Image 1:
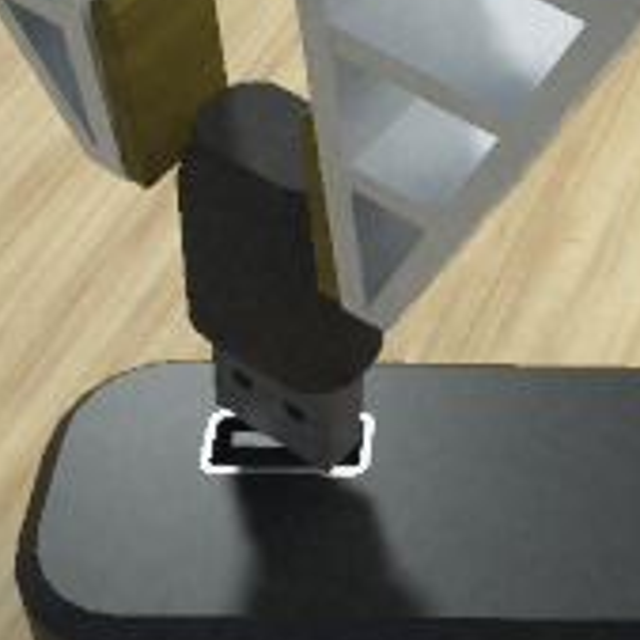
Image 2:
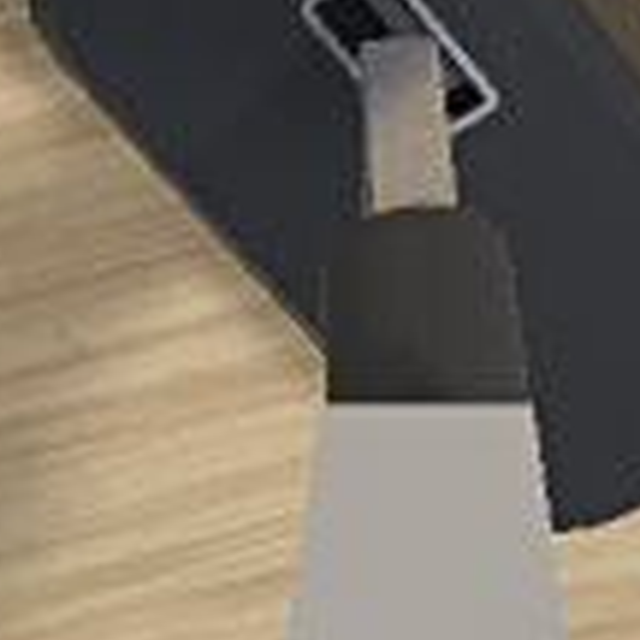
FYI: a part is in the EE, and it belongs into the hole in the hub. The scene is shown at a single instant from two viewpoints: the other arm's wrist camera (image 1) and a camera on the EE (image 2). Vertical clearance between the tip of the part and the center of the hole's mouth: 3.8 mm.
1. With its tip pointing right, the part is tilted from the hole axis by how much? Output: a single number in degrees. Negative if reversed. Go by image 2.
-1
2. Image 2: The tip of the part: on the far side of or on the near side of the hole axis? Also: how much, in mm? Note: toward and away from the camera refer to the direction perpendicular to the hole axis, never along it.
0.7 mm to the far side
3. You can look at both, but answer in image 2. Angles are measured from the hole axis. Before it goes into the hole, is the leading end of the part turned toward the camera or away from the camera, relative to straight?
toward
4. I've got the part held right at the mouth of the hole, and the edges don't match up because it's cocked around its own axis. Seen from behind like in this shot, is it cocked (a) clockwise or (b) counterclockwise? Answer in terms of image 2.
a
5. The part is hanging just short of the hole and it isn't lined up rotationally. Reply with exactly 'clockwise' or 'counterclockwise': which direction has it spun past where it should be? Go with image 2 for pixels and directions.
clockwise
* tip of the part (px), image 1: [288, 421]
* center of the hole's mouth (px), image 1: [288, 442]
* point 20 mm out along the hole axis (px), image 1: [270, 282]
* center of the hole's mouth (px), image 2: [400, 54]
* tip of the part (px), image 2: [398, 115]
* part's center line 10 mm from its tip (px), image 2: [412, 275]
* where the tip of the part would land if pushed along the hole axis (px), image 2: [394, 64]
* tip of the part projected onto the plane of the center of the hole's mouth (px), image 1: [292, 449]
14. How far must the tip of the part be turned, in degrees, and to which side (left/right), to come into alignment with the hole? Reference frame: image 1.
3 degrees, right
